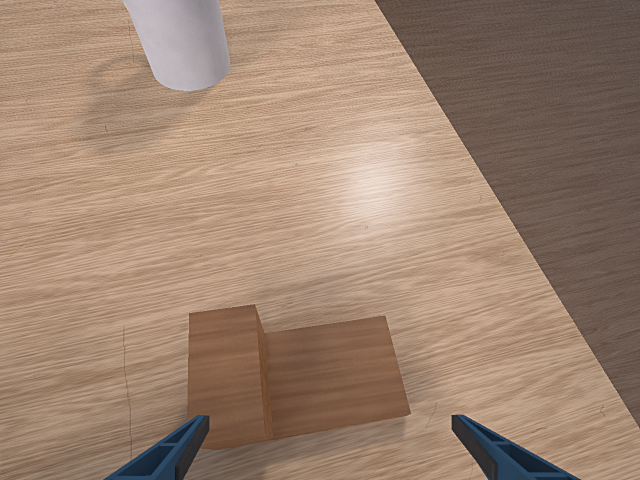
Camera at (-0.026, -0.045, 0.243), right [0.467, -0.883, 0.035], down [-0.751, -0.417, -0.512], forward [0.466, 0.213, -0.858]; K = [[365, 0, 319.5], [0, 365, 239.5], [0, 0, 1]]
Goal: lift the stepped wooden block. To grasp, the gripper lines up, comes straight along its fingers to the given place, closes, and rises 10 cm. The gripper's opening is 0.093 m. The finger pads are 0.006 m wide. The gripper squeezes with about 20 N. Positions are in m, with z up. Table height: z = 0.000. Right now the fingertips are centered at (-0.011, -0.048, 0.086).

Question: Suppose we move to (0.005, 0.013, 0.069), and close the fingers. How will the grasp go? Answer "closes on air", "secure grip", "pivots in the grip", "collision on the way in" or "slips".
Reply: closes on air
